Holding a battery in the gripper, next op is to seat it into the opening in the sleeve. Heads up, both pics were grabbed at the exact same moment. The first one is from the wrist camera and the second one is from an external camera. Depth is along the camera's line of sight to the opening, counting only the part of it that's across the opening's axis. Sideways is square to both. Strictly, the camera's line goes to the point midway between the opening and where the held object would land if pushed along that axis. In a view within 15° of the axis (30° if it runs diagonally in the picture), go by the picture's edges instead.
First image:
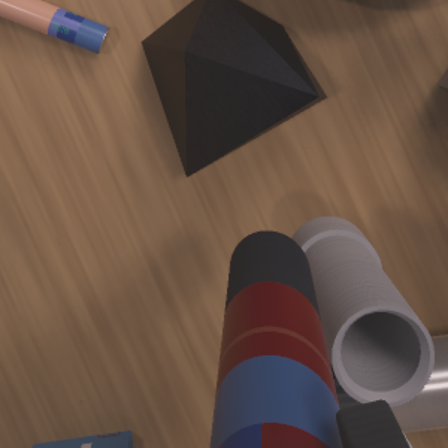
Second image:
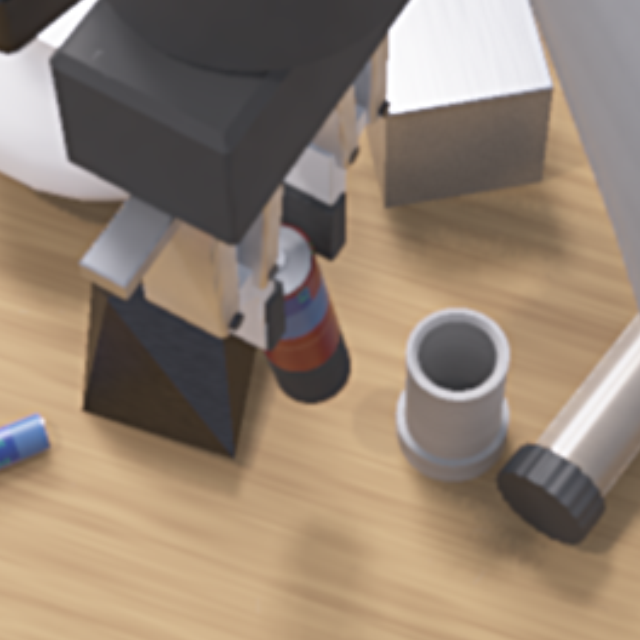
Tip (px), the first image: (269, 270)
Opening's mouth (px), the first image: (383, 356)
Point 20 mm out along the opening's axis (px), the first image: (421, 424)
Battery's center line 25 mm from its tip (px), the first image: (272, 334)
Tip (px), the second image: (313, 368)
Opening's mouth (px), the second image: (457, 353)
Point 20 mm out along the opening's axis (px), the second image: (460, 318)
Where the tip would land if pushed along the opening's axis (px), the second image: (313, 371)
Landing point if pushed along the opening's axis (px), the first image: (268, 266)

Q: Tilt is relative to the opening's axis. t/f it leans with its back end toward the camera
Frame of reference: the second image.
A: true

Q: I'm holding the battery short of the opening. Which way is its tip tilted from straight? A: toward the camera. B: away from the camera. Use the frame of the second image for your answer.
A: B

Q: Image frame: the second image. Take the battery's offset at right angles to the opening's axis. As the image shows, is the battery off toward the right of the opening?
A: No

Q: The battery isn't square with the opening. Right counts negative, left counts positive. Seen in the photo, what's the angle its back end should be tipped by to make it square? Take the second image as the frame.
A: -7.2°

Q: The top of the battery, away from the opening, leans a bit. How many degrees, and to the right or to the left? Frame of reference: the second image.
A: 7.2° to the left

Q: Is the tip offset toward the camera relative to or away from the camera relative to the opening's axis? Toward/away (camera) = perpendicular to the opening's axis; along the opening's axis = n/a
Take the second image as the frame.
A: Toward

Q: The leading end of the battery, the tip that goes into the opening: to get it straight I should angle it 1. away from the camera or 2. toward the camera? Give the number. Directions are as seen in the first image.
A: 2

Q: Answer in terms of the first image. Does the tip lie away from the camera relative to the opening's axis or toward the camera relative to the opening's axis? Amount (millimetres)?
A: Toward, 35 mm

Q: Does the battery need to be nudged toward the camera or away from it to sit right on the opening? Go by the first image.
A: Away from it
